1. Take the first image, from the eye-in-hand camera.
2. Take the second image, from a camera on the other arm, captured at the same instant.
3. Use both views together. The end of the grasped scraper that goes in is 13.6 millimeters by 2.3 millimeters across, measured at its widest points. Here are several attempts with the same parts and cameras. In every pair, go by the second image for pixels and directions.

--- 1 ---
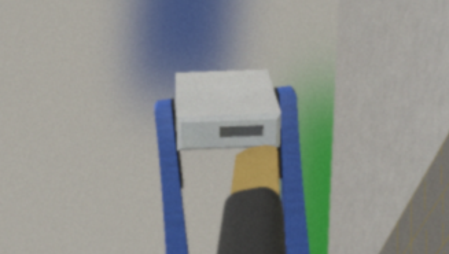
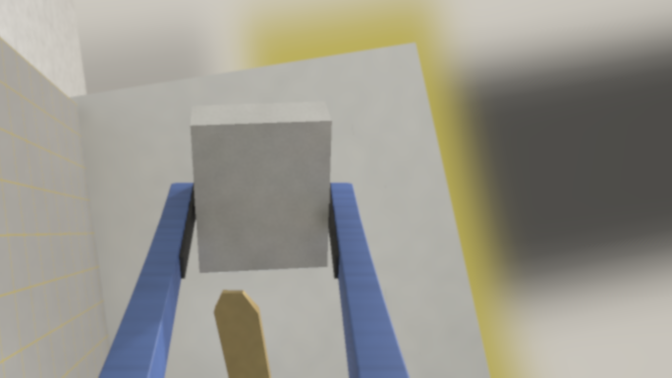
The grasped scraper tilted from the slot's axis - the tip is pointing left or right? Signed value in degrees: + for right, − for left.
-6

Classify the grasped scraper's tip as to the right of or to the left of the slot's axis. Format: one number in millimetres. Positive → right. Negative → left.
-4.6

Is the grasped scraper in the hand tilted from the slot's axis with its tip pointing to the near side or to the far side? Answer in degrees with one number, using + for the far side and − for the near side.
-9

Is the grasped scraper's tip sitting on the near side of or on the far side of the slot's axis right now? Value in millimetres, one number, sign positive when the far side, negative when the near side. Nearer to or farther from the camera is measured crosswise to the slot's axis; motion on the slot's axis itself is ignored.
-2.2
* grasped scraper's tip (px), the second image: [232, 291]

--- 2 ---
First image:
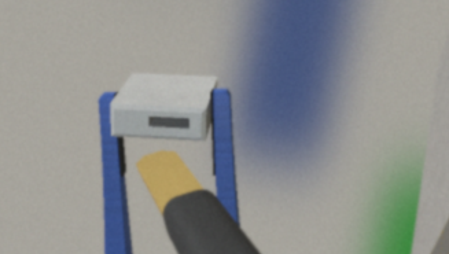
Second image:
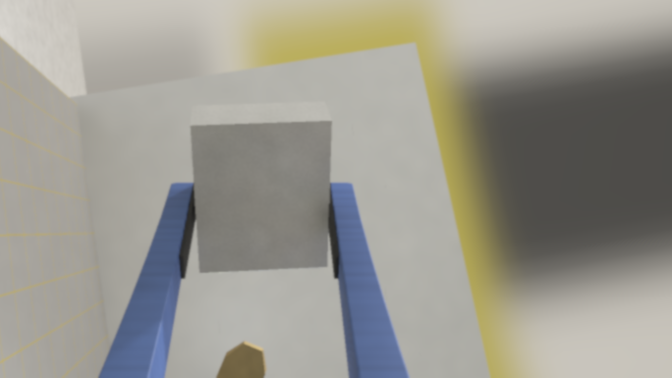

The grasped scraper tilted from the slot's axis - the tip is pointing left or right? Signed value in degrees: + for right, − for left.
19

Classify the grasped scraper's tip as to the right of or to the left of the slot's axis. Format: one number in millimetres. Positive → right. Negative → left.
1.1

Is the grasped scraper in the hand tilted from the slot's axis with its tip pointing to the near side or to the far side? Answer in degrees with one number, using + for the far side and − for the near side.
-5

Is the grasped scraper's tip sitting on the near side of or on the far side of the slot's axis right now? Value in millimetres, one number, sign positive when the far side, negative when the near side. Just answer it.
-1.5
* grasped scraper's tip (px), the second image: [253, 346]

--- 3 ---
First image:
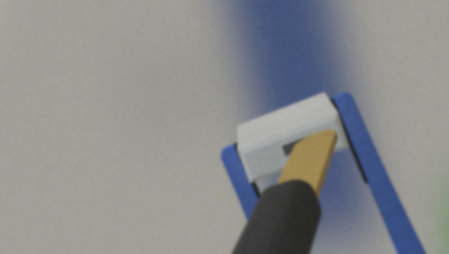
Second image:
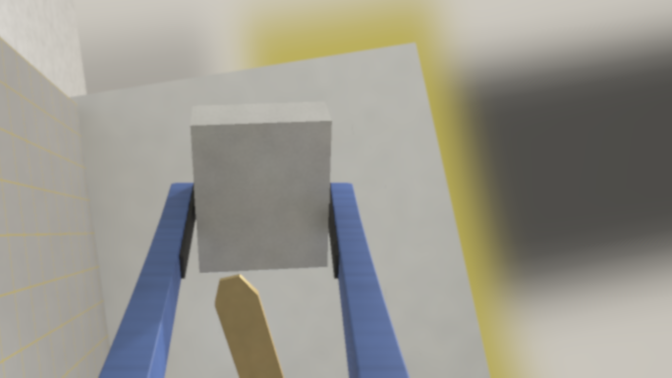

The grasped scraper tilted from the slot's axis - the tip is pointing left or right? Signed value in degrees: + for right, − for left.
-13

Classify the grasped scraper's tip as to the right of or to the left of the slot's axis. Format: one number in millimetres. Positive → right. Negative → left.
-5.5

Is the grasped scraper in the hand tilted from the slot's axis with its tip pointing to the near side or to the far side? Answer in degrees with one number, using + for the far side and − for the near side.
1

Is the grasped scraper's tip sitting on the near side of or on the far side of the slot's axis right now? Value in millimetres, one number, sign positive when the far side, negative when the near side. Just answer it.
3.4
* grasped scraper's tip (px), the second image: [229, 277]

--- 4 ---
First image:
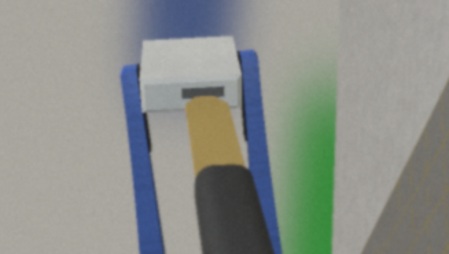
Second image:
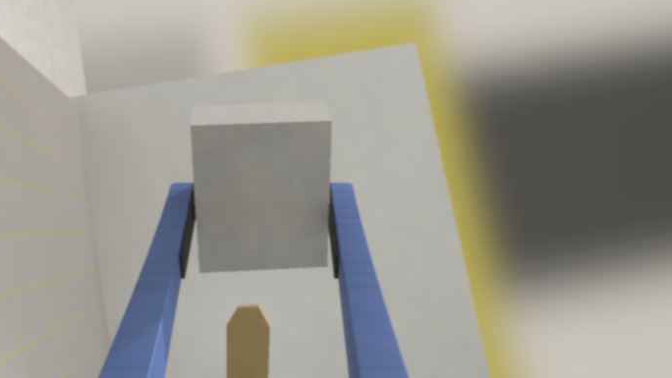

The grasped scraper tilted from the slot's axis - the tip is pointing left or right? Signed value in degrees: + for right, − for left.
2

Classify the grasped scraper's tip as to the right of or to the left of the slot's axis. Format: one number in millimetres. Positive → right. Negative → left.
-0.1

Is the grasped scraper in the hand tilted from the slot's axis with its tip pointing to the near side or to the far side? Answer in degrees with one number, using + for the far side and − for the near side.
0

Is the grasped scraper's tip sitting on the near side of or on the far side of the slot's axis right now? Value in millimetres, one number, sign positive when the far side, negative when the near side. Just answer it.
6.3
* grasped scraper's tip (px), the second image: [248, 305]

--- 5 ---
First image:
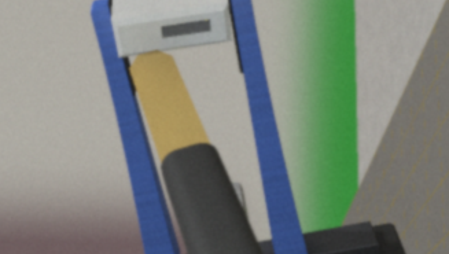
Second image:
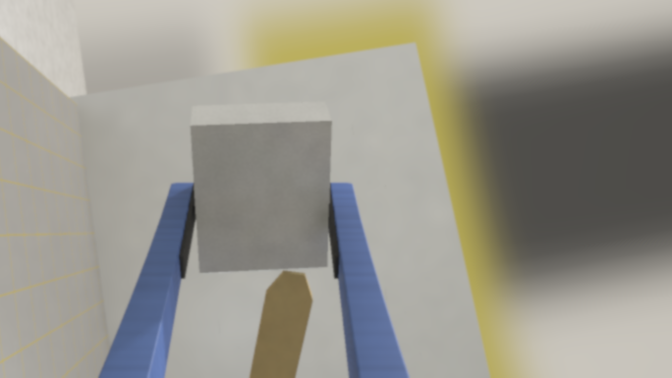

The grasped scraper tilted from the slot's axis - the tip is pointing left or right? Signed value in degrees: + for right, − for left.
10

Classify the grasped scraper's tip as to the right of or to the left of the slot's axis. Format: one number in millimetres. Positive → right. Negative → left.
13.4

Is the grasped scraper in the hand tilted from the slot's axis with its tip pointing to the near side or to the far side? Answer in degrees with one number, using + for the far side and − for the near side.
1

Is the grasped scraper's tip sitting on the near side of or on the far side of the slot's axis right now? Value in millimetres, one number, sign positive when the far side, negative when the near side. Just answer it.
-5.1
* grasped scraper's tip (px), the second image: [294, 272]
